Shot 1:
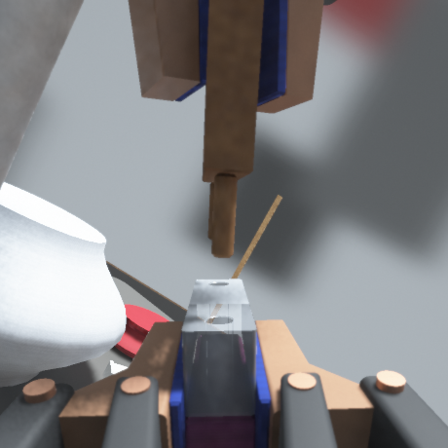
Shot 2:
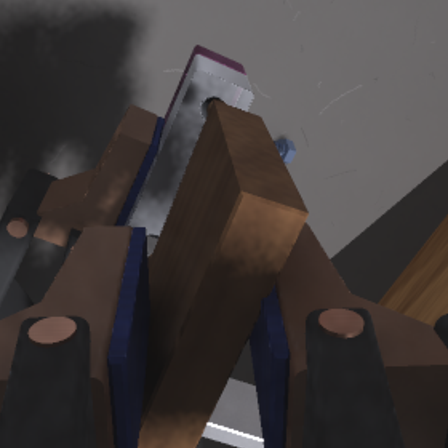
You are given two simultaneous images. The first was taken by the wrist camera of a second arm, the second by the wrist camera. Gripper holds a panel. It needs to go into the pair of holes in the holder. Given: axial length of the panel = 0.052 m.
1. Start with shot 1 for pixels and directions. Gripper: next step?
Tilt the panel's back end 3.3° to the left, pivoting on its leading end. Twist it 2.5° clockwise, as seen from its back end. Shift the panel 3 mm nearer to the camera. Then guide it straight in.
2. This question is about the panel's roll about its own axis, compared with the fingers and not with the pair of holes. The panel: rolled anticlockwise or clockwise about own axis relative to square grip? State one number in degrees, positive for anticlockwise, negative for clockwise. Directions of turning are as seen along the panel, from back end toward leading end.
-21.6
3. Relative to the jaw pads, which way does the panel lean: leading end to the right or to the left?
left
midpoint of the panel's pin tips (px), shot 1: (218, 246)
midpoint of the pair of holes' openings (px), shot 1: (219, 298)
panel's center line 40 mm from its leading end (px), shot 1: (227, 52)
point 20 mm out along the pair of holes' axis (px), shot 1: (218, 208)
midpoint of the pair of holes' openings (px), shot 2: (181, 180)
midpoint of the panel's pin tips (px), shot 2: (186, 188)
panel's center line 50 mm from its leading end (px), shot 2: (203, 350)
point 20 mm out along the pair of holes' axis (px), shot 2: (179, 220)
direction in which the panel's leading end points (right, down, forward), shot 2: [-0.12, -0.40, 0.91]
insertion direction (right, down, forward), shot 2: [-0.07, -0.38, 0.92]
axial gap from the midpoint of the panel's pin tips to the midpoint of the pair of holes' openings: 11 mm
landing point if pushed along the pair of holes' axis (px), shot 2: (186, 167)
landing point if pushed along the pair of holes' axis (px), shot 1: (218, 295)
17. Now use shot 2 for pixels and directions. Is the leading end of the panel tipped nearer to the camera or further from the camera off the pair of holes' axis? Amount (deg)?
nearer, 1.3°
